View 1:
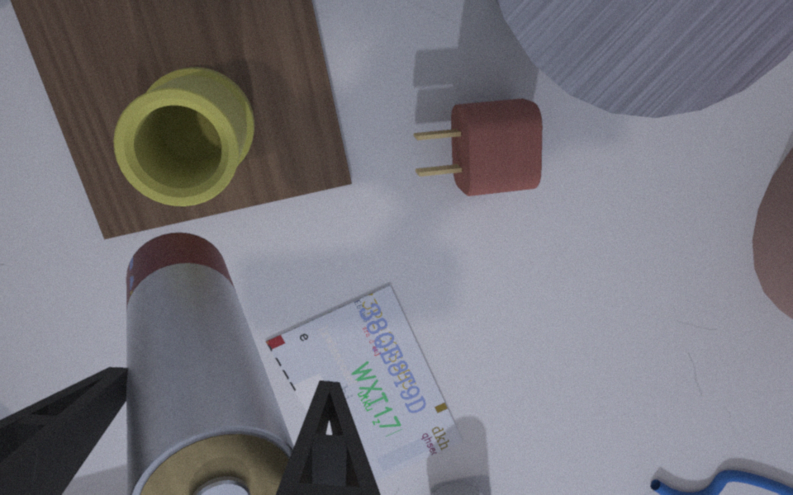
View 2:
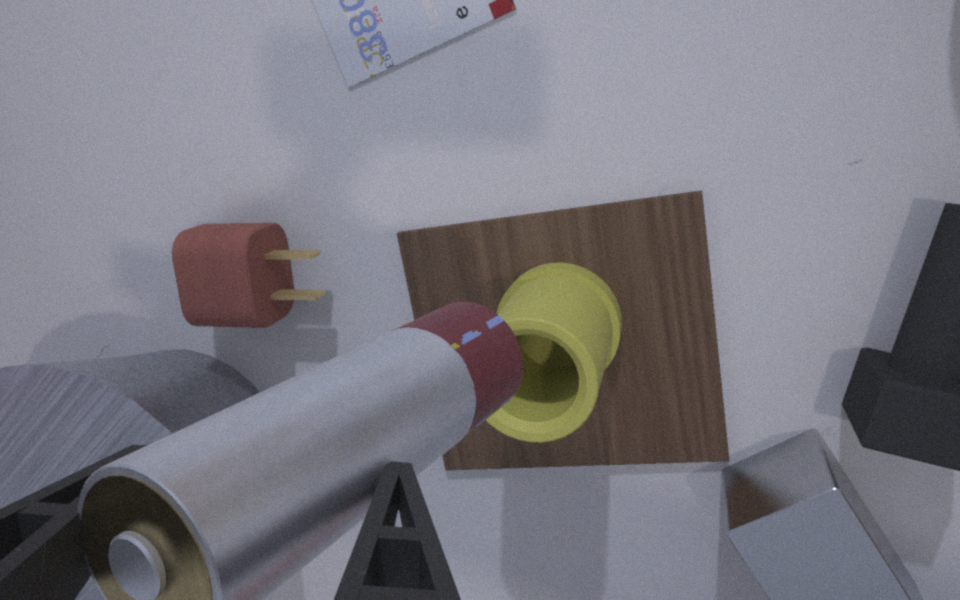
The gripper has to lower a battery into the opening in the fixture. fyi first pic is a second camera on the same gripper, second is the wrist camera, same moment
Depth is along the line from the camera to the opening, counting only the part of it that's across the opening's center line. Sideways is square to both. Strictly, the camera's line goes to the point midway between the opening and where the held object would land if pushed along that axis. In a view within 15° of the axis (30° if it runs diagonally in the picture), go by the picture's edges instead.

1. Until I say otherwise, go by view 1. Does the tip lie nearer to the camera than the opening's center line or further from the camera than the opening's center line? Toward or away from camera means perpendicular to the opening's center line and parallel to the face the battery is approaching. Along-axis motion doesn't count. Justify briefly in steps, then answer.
View 1: tip at [177, 276], opening at [177, 149]
View 2: tip at [471, 357], opening at [530, 382]
Let g be the gap along the axis, d the offset away from view 1's camera, and s the offset to the right in view 1
s ≈ 14.8 mm
In view 1 it looks 22.0 mm out along the axis: 0.26 g + 0.95 d - 0.16 s = 22.0
In view 2 it looks 0.7 mm out along the axis: 0.43 g - 0.88 d - 0.18 s = 0.7
Solving: g = 38.7 mm, d = 15.1 mm
=> further
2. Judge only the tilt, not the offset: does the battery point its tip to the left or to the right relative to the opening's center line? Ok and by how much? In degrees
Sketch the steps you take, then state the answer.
Tip at [177, 276]
50 mm back along its center line: [202, 406]
If it were straight, that would be at [121, 409]
The difference has a component of 68.9 px to the right
At about 6.85 px/mm, that's 68.9 / 6.85 = 10.1 mm
Its back end leans asin(10.1 / 50) = 12° that way, so its tip points to the left
=> left, 12 degrees
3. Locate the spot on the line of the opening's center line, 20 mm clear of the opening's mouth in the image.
[163, 165]
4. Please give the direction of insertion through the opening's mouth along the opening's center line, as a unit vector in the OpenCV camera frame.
[-0.17, -0.35, 0.92]
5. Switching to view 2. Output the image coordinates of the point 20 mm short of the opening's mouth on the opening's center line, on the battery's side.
[512, 418]
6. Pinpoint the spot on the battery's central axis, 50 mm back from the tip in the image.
[280, 476]
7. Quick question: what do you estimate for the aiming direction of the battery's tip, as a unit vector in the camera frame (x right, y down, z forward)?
[0.46, -0.23, 0.86]
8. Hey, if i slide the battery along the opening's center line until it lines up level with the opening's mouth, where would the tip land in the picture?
[516, 297]
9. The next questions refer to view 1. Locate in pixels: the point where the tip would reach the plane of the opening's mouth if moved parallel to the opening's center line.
[200, 222]
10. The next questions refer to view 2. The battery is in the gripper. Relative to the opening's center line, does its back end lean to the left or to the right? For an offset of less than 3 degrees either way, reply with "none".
left
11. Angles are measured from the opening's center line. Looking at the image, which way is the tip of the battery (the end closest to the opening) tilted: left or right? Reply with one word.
right
